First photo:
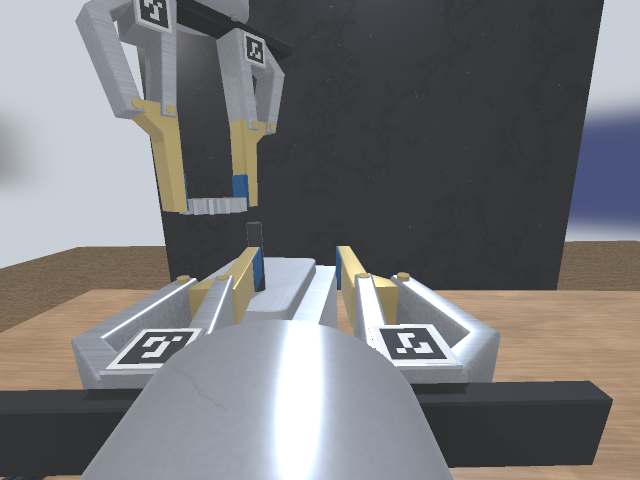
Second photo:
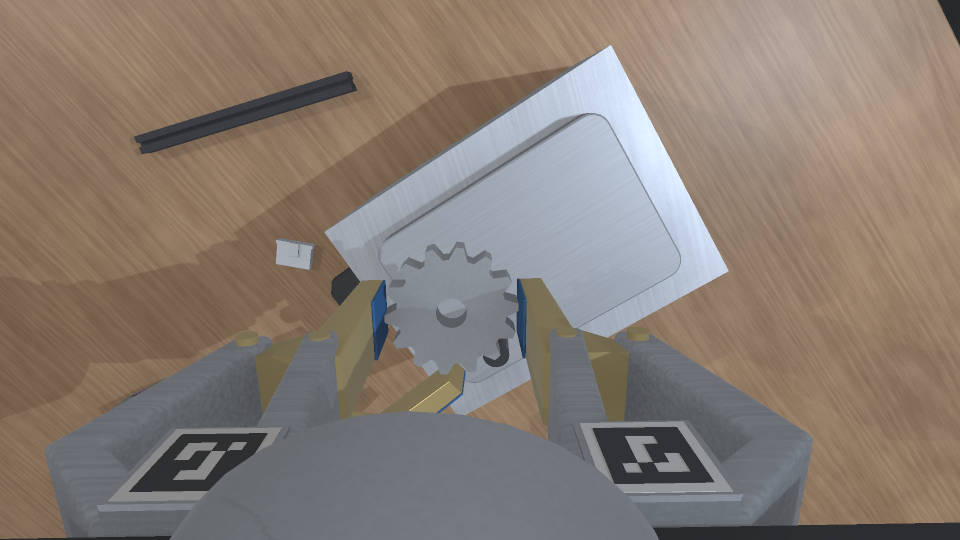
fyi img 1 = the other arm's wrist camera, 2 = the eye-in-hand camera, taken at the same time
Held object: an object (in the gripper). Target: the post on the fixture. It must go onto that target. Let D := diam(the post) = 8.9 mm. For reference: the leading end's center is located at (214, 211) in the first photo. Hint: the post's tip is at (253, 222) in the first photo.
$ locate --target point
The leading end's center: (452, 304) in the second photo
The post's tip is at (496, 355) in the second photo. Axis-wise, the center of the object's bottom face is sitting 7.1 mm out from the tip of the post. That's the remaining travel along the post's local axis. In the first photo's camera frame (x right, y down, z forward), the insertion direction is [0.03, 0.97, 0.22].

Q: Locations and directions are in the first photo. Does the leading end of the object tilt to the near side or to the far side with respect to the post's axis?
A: near side
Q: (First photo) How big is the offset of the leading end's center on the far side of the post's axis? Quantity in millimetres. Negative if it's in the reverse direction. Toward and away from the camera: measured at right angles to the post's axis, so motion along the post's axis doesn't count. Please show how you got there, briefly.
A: The first photo: leading end at (214, 211), post at (253, 222)
The second photo: leading end at (452, 304), post at (496, 355)
Let g be the gap along the axis, d the offset away from the first photo's camera, and s the offset to the right in the first photo
s ≈ -22.7 mm
In the first photo it looks 8.3 mm out along the axis: 0.99 g + 0.15 d + 0.01 s = 8.3
In the second photo it looks -15.9 mm out along the axis: 0.43 g - 0.74 d + 0.51 s = -15.9
Solving: g = 7.1 mm, d = 10.0 mm
So: 10.0
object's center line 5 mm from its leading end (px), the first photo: (213, 203)
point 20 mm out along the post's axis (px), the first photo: (251, 189)
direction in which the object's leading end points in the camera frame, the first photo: [0.02, 0.98, 0.18]
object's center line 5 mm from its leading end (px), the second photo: (451, 309)
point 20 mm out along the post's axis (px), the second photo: (496, 384)
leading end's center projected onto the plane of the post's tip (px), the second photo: (453, 296)
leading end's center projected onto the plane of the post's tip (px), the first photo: (215, 223)
